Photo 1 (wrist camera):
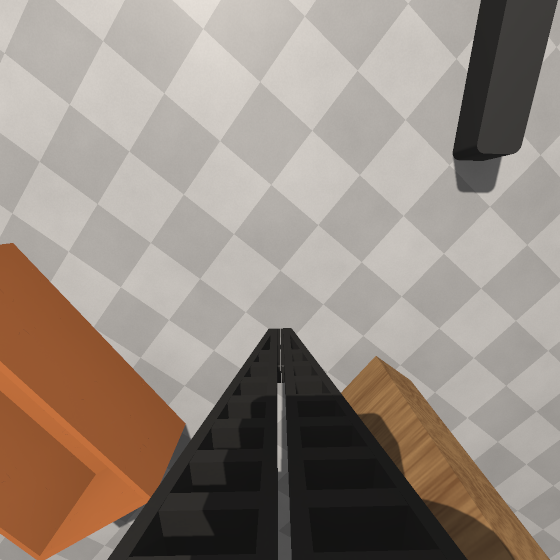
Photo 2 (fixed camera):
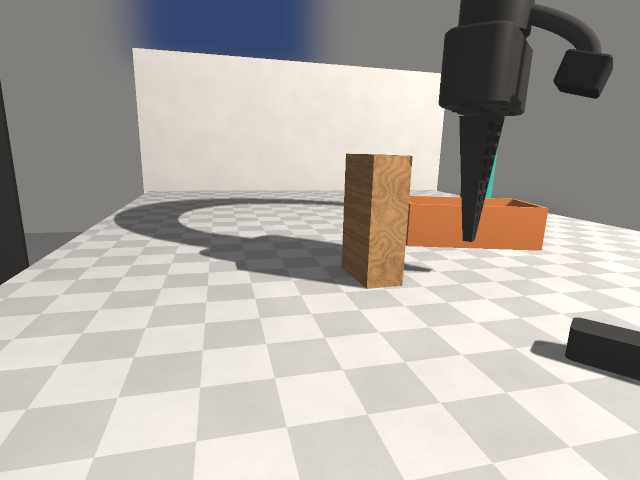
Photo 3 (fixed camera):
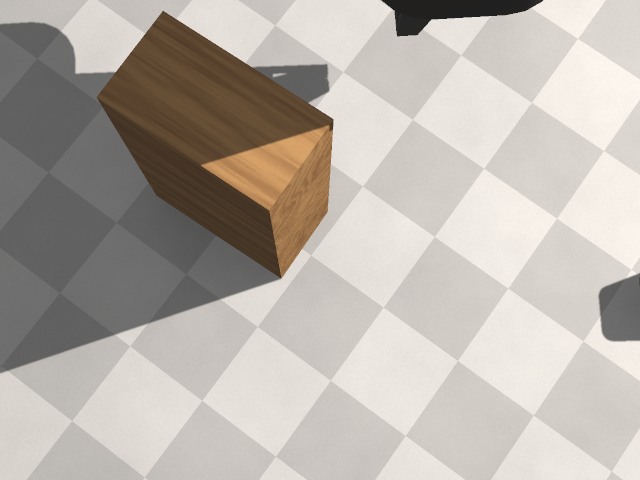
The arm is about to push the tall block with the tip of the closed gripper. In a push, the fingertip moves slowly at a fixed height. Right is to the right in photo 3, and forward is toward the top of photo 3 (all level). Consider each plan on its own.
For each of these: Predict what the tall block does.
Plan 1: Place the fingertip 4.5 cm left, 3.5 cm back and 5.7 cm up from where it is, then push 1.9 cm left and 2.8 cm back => It starts to tip over.
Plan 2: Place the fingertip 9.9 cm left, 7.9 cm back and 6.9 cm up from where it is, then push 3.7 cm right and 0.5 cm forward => It starts to tip over.
